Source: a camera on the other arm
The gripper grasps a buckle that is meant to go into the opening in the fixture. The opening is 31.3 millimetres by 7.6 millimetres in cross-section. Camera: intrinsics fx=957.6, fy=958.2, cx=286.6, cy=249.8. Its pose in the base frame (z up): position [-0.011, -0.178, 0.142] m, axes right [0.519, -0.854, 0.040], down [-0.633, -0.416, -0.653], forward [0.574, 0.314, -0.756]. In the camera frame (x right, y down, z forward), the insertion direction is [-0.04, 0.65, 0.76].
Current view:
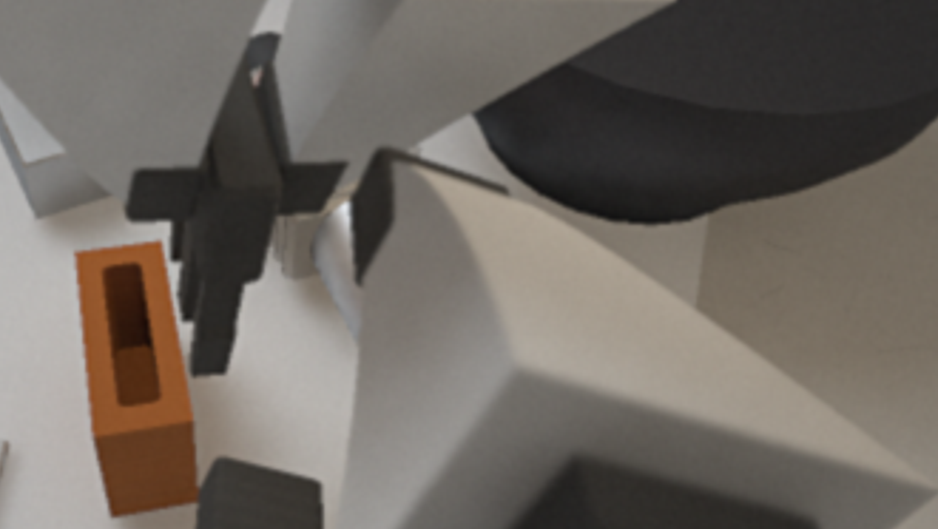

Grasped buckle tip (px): [196, 309]
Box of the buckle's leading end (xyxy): [168, 247, 227, 378]
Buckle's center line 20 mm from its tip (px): [208, 231]
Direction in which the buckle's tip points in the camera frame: [-0.16, 0.64, 0.75]
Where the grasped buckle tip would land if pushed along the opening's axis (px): [198, 340]

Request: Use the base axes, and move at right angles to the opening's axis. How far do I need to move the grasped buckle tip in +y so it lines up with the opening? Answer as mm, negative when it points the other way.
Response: 11.4

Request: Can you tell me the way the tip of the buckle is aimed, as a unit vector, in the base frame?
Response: [-0.06, 0.11, -0.99]

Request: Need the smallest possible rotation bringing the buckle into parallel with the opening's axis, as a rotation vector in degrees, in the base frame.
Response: [-6, -4, 0]

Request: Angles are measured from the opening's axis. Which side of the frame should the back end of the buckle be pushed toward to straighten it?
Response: Left

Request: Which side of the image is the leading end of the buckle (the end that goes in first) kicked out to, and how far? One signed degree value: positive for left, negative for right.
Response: 7°

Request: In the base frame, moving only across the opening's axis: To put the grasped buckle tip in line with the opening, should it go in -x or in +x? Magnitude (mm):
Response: 4.7 mm -x

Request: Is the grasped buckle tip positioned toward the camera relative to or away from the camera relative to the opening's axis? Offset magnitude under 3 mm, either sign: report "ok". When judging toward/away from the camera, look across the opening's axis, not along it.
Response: Toward

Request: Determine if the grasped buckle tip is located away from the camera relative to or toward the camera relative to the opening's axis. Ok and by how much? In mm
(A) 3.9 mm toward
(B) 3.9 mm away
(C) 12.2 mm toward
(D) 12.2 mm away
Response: A
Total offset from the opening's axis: 12.4 mm
